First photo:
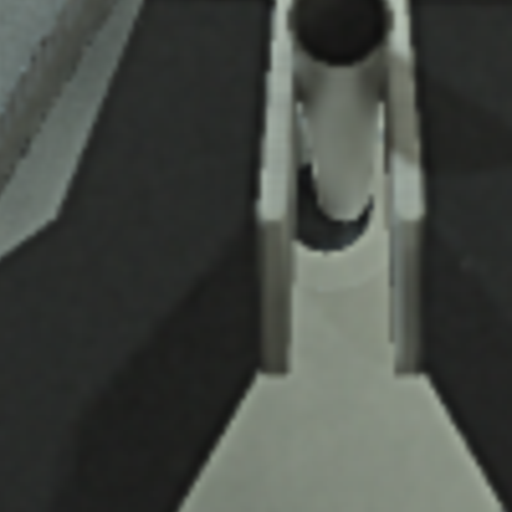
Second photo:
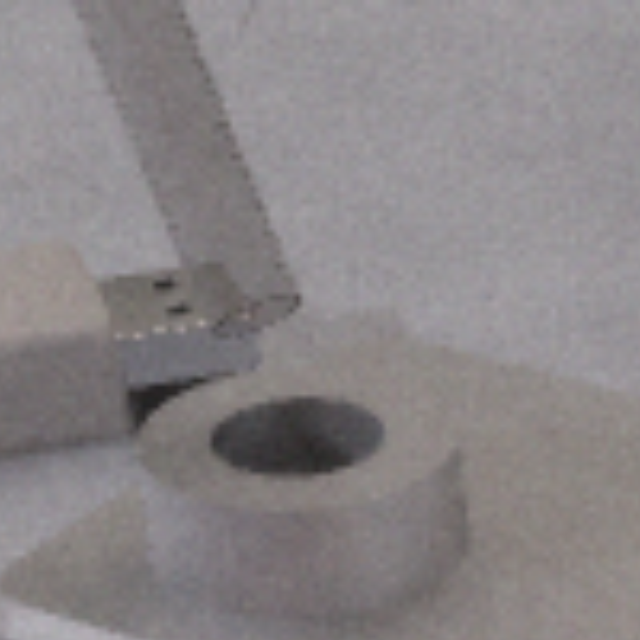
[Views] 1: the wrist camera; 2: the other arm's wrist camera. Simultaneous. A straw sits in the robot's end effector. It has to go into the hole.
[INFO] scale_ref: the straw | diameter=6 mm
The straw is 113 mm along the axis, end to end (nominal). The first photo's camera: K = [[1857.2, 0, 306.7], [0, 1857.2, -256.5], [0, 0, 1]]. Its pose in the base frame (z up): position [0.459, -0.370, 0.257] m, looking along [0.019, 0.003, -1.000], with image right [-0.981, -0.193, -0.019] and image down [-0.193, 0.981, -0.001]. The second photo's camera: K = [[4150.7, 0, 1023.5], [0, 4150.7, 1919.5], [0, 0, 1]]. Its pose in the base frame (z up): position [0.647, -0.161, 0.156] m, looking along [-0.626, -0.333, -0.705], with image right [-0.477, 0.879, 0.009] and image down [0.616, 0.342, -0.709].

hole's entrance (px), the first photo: [326, 206]
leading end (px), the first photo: [343, 194]
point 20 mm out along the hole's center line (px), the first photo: [324, 252]
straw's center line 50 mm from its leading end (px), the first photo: [342, 145]
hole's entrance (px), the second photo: [298, 436]
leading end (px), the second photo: [256, 316]
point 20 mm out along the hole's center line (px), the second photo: [259, 107]
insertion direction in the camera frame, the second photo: [-0.01, 0.71, 0.70]
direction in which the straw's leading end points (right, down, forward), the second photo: [0.29, 0.74, 0.60]
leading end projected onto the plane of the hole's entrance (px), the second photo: [268, 416]
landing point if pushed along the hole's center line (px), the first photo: [343, 181]

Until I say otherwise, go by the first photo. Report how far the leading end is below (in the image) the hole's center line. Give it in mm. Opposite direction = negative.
-3

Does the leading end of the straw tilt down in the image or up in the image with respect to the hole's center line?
down

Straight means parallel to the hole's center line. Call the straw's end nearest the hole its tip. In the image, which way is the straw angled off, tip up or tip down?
Tip down

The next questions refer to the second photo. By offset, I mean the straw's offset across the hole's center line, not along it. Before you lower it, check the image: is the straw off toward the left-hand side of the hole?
Yes

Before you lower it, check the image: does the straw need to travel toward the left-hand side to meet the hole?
No
